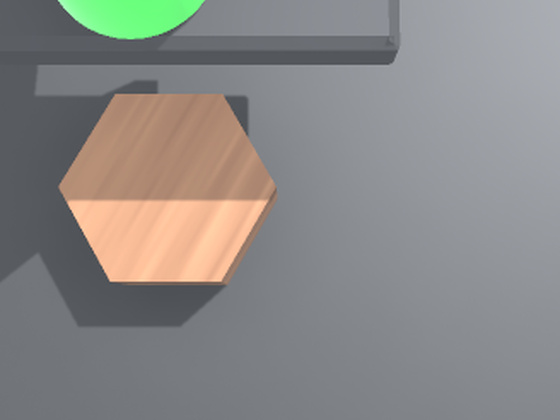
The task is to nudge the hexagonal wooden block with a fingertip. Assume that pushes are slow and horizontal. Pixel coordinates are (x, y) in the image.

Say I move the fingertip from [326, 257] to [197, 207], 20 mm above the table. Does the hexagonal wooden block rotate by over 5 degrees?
No.
